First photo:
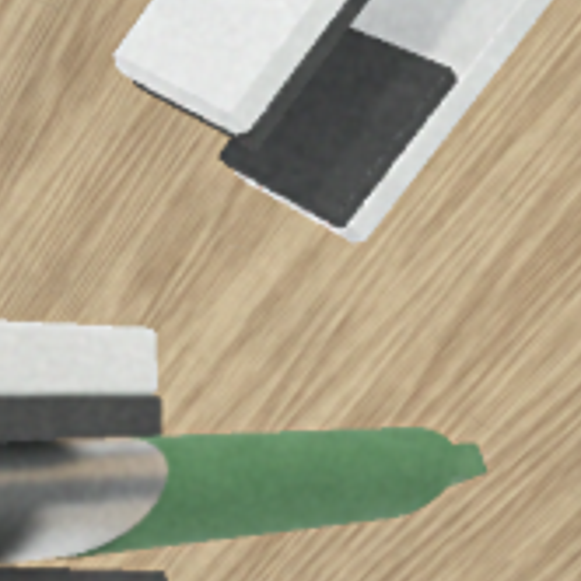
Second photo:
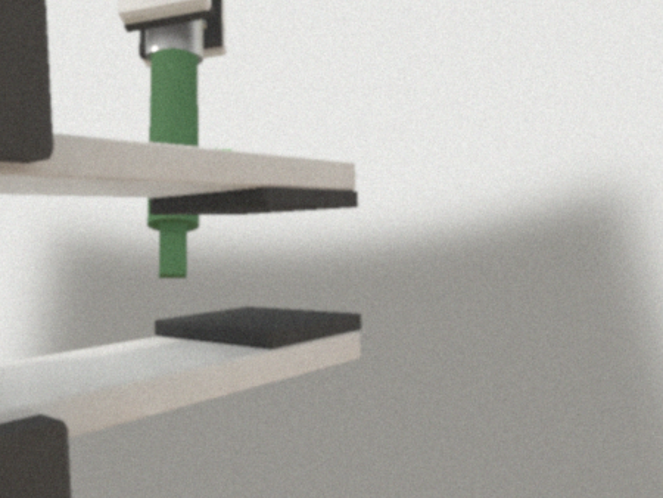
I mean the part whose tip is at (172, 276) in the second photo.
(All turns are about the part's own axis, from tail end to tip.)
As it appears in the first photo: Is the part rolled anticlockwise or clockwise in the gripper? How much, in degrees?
anticlockwise, 20°
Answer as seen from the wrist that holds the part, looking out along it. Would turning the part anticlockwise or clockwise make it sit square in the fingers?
clockwise
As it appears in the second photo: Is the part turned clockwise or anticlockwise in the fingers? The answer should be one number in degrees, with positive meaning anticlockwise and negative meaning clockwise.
-20
